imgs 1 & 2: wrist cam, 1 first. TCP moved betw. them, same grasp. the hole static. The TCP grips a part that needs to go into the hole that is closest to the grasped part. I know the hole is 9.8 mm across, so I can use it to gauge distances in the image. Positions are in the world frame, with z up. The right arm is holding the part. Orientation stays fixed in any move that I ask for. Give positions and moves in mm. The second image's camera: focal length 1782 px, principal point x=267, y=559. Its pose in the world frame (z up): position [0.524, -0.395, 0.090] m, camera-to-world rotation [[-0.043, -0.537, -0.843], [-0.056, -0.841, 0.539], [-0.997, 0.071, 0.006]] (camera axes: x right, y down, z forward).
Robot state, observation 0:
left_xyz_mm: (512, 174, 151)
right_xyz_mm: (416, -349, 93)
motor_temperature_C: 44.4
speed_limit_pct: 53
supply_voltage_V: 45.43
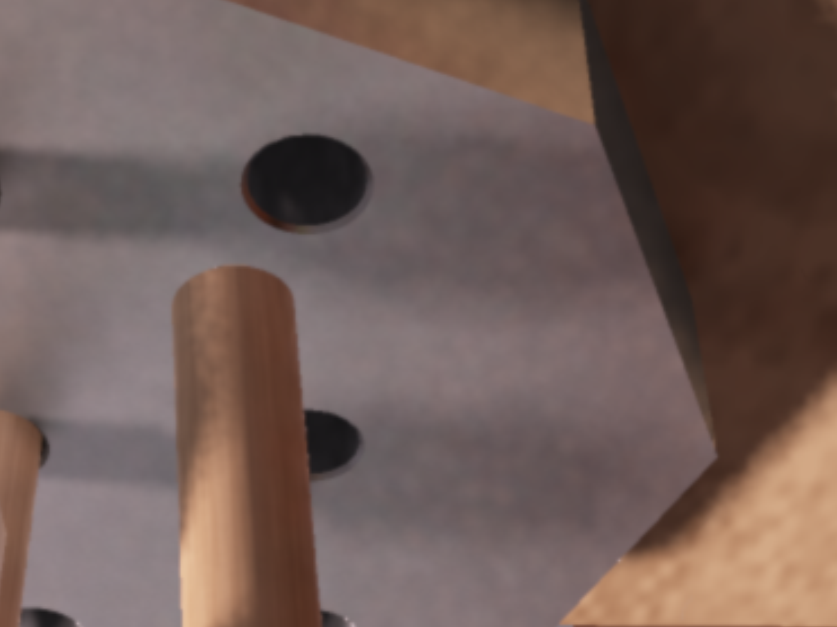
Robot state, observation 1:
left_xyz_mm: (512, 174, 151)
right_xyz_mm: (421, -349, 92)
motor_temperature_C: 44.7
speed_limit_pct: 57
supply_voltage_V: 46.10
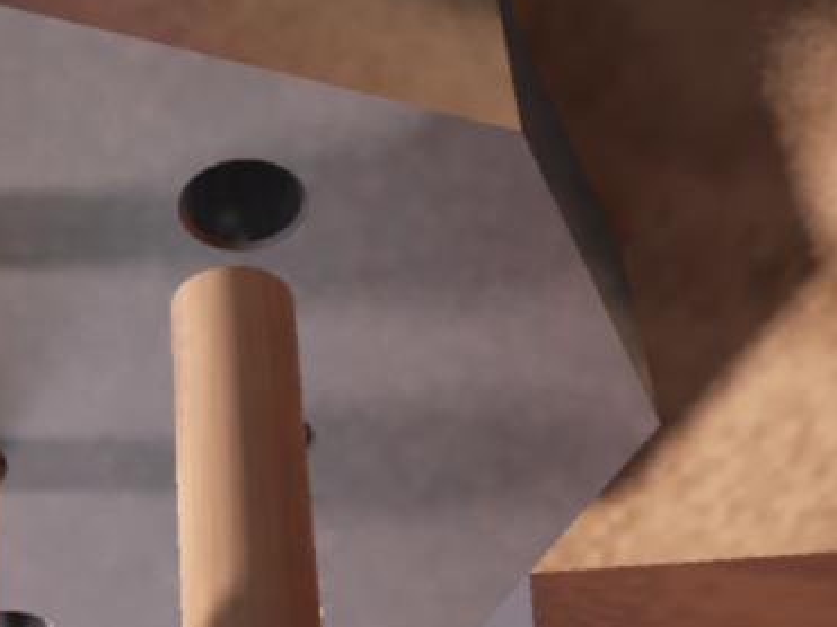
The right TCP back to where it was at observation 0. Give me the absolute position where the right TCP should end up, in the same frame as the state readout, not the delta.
(416, -349, 93)
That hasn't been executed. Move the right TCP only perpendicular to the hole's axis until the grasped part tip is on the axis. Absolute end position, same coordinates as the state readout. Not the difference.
(415, -349, 91)
